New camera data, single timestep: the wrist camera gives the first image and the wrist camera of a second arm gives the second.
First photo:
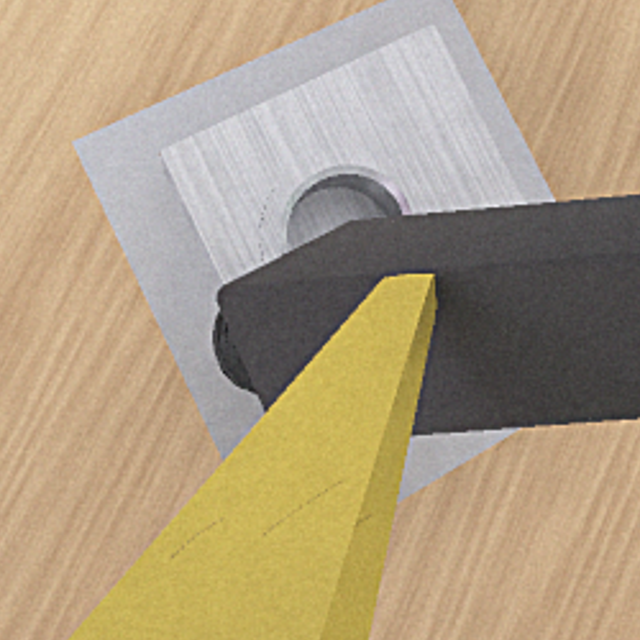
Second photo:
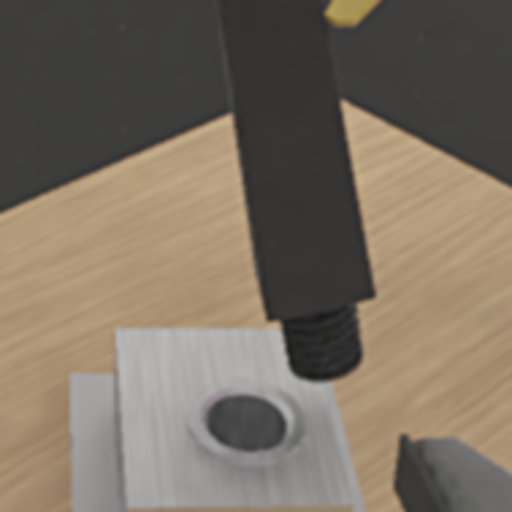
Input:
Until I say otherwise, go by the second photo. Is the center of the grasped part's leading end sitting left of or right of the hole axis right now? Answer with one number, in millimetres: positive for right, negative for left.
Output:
13.6

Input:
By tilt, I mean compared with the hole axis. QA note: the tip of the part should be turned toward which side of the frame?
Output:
Left

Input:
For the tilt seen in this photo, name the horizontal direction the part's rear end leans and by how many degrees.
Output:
Left, 18°

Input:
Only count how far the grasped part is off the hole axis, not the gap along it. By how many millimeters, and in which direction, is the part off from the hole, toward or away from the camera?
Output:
11.9 mm away from the camera

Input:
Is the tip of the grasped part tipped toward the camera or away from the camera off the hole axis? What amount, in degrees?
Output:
Toward, 4°
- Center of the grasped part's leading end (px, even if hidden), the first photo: [267, 333]
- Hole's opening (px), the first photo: [347, 231]
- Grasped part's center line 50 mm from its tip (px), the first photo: [435, 319]
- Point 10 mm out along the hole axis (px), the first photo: [354, 225]
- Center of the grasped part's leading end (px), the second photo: [326, 361]
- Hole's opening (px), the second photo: [247, 418]
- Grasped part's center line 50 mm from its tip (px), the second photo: [288, 133]
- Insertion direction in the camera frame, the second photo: [-0.04, 0.69, 0.72]
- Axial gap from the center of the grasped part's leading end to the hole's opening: 8.6 mm
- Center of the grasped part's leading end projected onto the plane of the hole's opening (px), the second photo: [319, 392]
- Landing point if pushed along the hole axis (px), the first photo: [265, 334]

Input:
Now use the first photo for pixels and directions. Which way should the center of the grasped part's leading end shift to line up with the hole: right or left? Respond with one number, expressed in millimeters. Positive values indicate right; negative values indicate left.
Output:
10.5

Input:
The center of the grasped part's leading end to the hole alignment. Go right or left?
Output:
Right

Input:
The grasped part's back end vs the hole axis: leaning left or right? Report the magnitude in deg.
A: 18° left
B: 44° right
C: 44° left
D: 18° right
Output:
D
